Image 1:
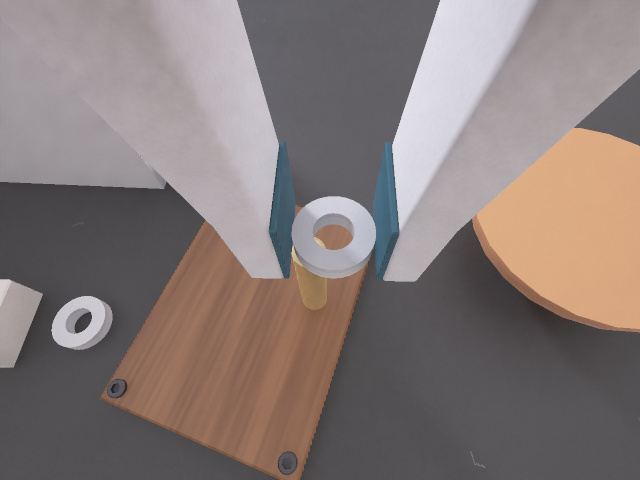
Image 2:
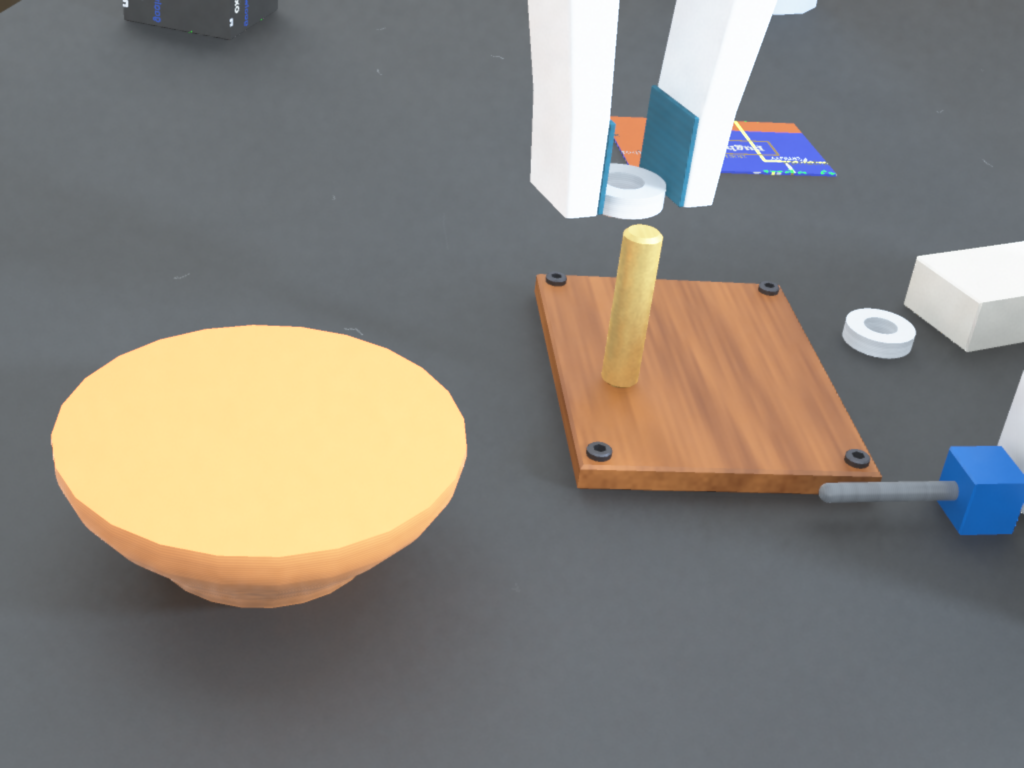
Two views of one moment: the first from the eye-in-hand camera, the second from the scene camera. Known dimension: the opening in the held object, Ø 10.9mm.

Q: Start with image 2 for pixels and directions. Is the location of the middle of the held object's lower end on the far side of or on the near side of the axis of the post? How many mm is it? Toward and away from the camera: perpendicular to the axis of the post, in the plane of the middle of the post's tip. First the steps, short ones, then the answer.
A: Image 2: leading end at (620, 201), post at (643, 231)
Image 1: leading end at (333, 241), post at (308, 249)
Let g be the gap along the axis, d the offset away from image 2's camera, and s the offset to the right in image 2
s ≈ -7.1 mm
In image 2 it looks 6.7 mm out along the axis: 0.91 g + 0.42 d = 6.7
In image 1 it looks 1.4 mm out along the axis: 0.45 g - 0.68 d + 0.58 s = 1.4
Solving: g = 8.5 mm, d = -2.5 mm
Answer: near side, 2.5 mm

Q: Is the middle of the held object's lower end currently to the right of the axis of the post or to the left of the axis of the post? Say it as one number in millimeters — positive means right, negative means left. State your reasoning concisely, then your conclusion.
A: Leading end at (620, 201), post at (643, 231)
Gap along the axis ≈ 8.6 mm
Pushed straight on, it lands at (616, 231)
Its miss has a component of 27.2 px left
Scale that way ≈ 3.81 px/mm
Offset = 27.2 / 3.81 = 7.1 mm
Answer: -7.1
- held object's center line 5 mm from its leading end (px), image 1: (333, 232)
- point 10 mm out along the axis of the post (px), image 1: (306, 233)
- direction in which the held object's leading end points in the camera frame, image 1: [0.03, 0.46, 0.89]
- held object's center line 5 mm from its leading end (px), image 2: (623, 183)
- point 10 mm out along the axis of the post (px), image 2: (649, 196)
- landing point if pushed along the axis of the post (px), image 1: (333, 254)

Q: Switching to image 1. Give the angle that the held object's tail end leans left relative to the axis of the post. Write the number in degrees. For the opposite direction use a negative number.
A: 0

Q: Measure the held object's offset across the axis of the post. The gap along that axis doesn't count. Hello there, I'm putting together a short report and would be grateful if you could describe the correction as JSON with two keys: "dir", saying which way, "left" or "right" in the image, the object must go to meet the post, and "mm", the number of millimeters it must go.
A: {"dir": "left", "mm": 7.2}

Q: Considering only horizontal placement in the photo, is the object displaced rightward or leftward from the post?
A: It's displaced rightward.
